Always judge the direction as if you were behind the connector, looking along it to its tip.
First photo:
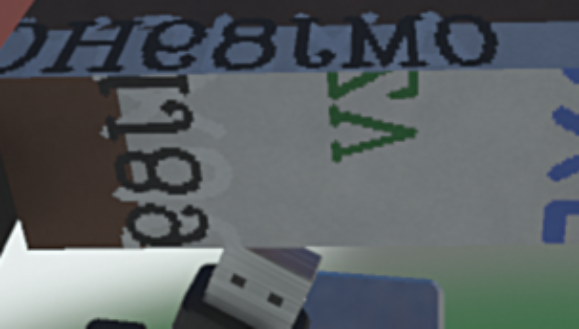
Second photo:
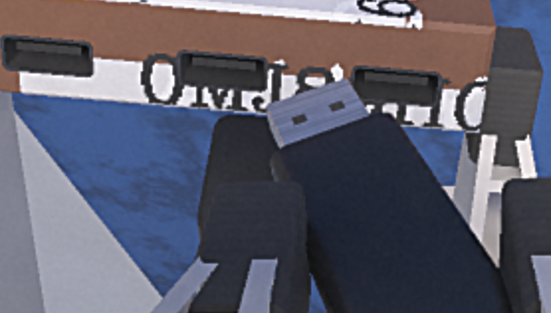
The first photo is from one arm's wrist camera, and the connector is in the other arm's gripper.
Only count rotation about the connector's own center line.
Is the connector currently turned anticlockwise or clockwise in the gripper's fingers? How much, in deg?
Anticlockwise, 7 deg
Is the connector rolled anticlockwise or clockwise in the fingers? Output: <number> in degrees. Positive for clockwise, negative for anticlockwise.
-7
